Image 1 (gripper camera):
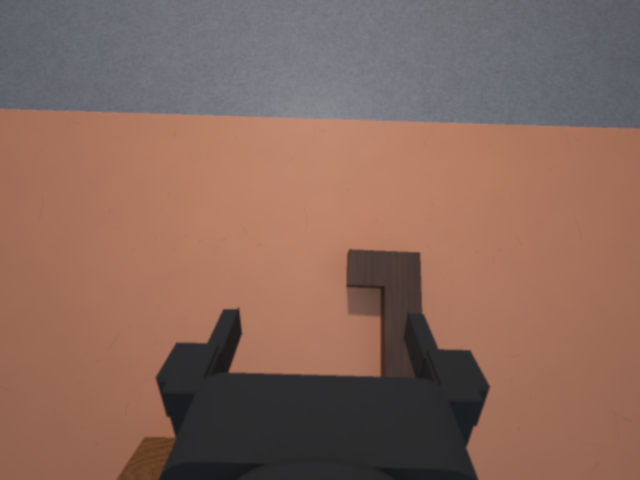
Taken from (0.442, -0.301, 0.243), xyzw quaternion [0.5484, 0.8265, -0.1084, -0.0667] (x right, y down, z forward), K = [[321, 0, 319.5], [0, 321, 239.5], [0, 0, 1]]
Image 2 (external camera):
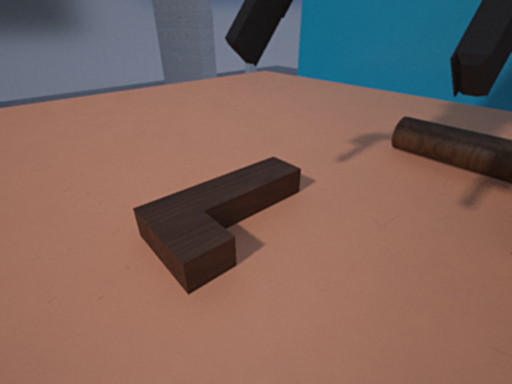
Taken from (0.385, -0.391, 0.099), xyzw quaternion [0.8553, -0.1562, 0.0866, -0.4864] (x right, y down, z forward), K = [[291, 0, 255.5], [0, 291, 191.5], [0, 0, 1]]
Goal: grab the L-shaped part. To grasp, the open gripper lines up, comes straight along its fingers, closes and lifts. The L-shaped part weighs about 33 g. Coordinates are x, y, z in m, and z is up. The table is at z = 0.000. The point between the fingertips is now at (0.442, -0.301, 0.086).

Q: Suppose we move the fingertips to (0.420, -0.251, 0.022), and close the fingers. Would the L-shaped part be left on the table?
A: Yes.

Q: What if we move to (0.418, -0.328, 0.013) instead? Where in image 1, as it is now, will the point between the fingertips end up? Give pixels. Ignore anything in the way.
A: (301, 277)

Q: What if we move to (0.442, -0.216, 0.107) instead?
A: (528, 412)
